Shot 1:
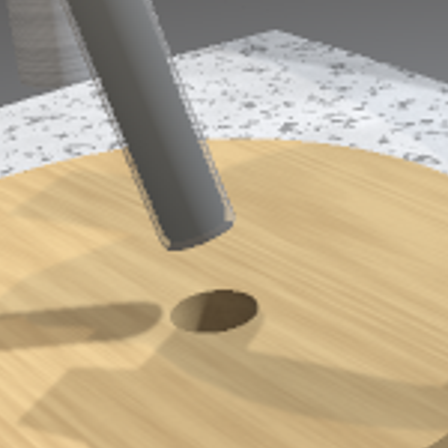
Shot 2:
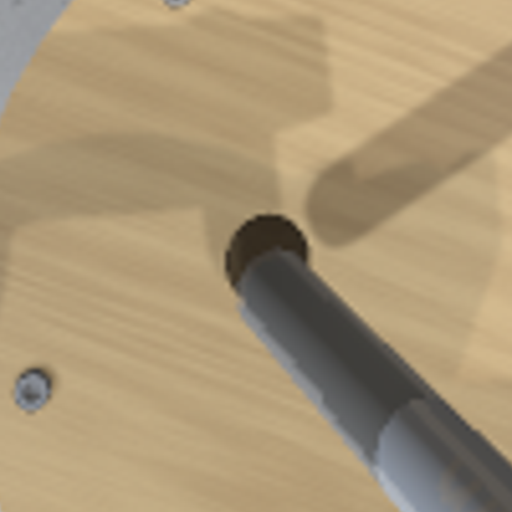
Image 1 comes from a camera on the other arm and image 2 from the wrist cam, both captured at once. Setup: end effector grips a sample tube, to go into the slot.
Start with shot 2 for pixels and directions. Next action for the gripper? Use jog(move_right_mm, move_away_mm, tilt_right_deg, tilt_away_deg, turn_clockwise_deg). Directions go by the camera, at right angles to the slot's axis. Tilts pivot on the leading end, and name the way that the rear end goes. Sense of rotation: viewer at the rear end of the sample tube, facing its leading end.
jog(-1.0, -0.3, -18, 3, 0)
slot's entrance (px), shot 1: [214, 310]
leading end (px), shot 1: [200, 235]
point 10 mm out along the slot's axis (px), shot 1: [204, 230]
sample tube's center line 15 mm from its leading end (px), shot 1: [149, 109]
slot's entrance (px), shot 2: [267, 260]
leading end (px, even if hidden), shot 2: [271, 289]
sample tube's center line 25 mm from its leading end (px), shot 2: [337, 360]
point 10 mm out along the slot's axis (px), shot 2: [263, 288]
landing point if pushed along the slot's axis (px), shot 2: [275, 263]
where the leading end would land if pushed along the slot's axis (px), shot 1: [209, 307]
